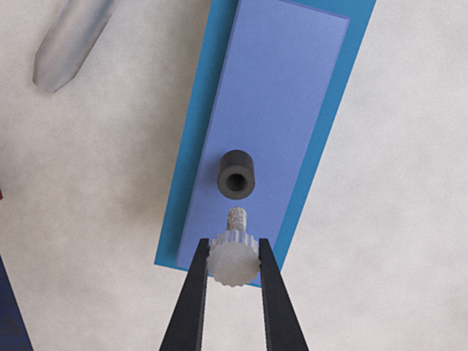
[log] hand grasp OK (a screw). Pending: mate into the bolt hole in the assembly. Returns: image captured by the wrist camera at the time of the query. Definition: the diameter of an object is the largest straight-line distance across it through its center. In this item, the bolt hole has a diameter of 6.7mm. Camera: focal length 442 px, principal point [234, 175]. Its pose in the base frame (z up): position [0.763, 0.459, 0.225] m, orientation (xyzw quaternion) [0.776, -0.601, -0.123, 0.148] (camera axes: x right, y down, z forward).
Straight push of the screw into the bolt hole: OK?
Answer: No. Shift the screw 1 mm to the left and 6 mm toward the viewer. Then slide it straight in.

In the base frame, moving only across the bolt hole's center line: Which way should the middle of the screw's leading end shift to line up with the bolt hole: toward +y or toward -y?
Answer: +y

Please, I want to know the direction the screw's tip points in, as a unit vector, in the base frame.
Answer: [0.01, -0.03, -1.00]

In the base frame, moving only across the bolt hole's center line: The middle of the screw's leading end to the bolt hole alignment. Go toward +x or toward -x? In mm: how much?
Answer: 5 mm +x

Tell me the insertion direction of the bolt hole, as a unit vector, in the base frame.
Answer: [0.00, 0.00, -1.00]

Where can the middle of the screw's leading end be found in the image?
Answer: [237, 214]

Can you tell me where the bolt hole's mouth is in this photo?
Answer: [236, 183]

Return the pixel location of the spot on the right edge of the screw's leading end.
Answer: [246, 214]

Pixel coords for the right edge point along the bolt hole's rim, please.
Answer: [246, 183]

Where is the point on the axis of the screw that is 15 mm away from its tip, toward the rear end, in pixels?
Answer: [235, 238]

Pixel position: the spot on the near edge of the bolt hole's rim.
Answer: [236, 174]

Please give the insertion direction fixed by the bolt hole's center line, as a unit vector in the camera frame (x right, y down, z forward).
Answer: [0.01, -0.38, 0.93]

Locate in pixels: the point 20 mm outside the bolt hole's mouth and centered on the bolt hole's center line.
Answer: [235, 209]

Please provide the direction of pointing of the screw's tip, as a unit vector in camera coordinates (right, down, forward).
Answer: [0.04, -0.38, 0.92]

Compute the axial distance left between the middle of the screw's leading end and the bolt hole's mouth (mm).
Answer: 12

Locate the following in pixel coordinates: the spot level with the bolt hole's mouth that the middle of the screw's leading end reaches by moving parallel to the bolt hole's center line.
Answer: [237, 198]

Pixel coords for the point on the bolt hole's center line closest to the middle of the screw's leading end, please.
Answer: [235, 198]

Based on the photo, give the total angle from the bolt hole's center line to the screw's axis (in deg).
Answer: 1.8
